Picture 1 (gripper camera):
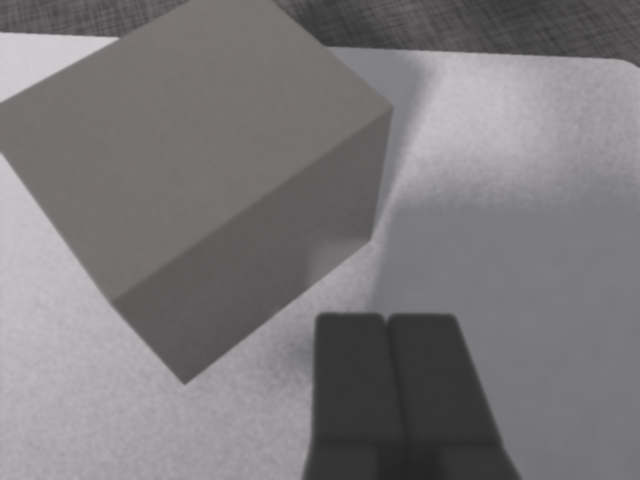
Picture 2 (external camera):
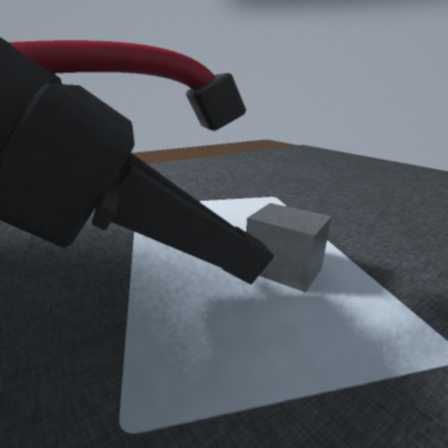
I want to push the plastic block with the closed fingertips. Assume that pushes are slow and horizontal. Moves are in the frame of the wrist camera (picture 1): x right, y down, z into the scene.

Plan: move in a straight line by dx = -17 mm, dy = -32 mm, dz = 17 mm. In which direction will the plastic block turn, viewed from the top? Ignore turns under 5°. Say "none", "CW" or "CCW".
CCW
